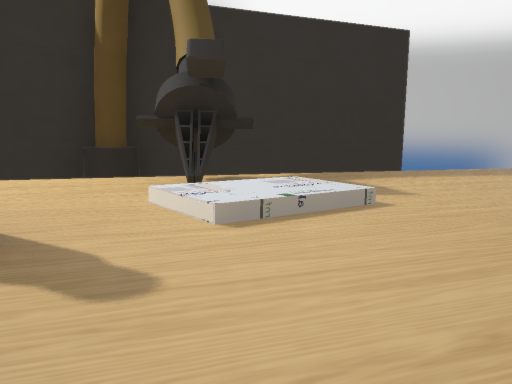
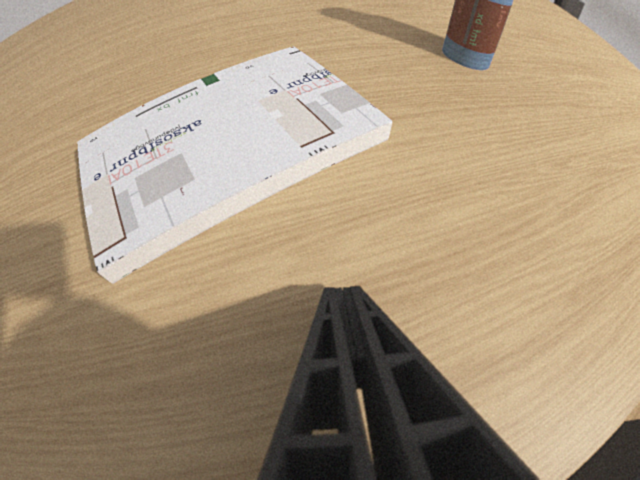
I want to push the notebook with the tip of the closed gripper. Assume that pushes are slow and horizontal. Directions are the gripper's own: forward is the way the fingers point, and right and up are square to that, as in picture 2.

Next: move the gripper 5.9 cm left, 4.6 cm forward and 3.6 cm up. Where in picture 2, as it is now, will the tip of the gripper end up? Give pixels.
(193, 174)

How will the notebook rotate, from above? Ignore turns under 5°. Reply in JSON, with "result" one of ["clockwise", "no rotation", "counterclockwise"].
{"result": "clockwise"}

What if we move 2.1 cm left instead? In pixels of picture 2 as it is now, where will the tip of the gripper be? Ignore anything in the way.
(277, 304)
